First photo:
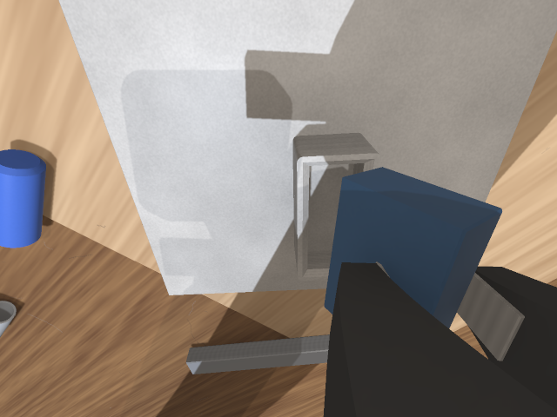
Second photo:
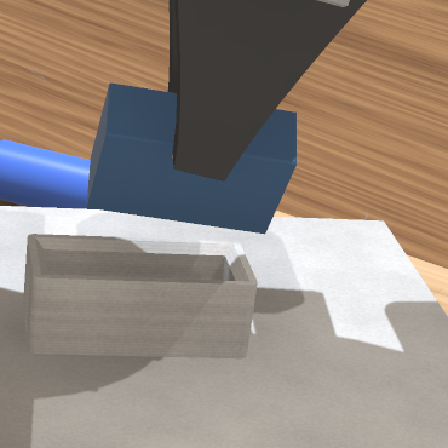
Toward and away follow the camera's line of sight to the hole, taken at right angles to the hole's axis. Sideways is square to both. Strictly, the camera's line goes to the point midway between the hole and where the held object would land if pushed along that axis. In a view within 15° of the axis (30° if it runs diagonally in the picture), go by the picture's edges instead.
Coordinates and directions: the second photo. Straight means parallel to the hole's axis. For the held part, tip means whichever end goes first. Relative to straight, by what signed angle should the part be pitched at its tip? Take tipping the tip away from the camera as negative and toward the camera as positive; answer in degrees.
+32°

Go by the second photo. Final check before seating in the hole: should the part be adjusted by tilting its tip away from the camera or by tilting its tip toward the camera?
It should be adjusted by tilting its tip 32° toward the camera.

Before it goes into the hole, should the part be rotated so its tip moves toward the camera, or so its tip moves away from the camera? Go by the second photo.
It should be rotated so its tip moves toward the camera.

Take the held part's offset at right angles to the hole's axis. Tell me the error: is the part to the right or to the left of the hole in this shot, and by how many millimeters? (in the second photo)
To the right, 6.3 millimeters

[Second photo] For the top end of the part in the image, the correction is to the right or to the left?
left

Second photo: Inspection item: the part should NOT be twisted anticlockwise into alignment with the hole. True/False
False
